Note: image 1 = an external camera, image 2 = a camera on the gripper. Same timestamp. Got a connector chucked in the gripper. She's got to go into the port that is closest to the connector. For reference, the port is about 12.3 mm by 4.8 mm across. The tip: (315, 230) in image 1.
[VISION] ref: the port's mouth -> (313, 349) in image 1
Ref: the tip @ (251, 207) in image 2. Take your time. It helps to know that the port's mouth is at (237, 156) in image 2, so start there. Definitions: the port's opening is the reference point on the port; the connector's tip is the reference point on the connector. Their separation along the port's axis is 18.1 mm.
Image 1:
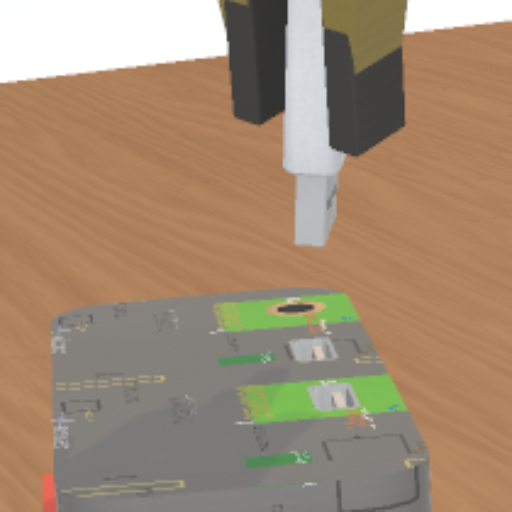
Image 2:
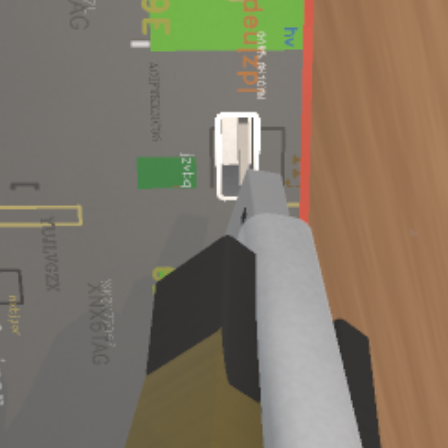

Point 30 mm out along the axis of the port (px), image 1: (300, 153)
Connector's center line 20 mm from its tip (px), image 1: (319, 104)
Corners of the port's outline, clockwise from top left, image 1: (293, 341), (324, 338), (333, 358), (301, 360)
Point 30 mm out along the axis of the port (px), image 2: (241, 253)
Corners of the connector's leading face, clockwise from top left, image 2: (247, 166), (281, 173), (255, 246), (222, 241)
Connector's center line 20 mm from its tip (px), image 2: (268, 318)
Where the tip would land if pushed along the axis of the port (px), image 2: (247, 154)
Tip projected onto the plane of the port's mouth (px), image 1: (322, 348)
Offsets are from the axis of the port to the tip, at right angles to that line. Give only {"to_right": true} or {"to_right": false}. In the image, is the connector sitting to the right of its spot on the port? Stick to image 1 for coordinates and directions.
{"to_right": true}
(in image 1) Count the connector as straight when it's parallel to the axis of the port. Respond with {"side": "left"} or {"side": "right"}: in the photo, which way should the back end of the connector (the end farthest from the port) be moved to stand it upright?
{"side": "left"}
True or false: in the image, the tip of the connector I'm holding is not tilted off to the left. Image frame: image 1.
False
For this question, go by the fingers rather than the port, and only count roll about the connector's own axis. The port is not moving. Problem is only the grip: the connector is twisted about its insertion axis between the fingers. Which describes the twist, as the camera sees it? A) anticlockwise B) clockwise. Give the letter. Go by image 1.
A
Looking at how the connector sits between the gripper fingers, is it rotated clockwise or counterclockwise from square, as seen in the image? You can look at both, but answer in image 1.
Counterclockwise
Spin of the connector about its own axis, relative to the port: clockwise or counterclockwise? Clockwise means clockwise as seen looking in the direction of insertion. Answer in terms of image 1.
Clockwise
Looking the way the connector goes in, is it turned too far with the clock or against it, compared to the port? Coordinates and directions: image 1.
With it
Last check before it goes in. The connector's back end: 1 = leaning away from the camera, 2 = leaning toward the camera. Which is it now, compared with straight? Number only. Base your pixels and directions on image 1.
2
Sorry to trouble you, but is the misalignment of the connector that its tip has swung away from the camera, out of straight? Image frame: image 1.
Yes
